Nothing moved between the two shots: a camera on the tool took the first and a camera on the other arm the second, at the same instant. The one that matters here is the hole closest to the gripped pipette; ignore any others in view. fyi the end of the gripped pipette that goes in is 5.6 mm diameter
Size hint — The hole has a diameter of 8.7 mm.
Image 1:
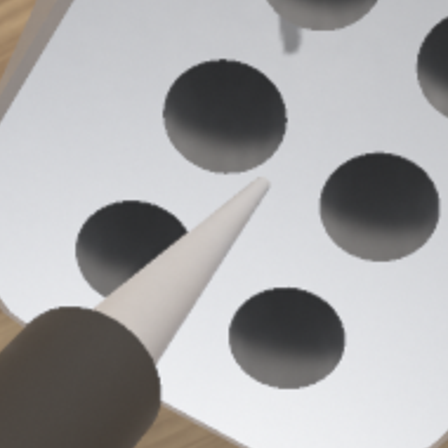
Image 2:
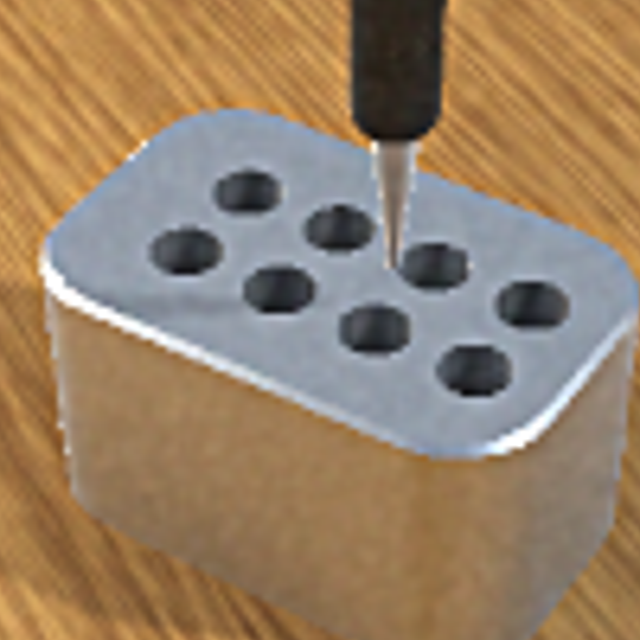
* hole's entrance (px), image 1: (225, 117)
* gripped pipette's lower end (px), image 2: (393, 265)
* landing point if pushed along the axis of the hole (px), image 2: (392, 311)
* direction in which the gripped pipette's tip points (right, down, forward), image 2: [0.02, 0.41, 0.91]
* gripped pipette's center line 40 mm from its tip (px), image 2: (397, 26)
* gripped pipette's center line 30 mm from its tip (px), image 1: (71, 395)
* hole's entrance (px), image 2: (375, 329)
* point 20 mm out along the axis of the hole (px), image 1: (198, 246)
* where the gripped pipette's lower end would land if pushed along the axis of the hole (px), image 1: (268, 143)

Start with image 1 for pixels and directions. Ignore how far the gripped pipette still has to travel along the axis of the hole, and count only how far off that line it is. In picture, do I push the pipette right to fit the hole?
No

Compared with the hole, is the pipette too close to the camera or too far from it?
Too far

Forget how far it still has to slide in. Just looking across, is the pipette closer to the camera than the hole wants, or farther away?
farther away
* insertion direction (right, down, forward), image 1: [-0.01, -0.50, 0.87]
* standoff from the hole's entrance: 6.6 mm
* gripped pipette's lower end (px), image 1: (262, 184)

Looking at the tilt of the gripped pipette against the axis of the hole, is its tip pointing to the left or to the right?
right

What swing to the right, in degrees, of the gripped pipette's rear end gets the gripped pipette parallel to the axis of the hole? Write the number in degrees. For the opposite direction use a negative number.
17

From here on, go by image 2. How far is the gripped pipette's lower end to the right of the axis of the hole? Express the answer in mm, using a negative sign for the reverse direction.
1.9
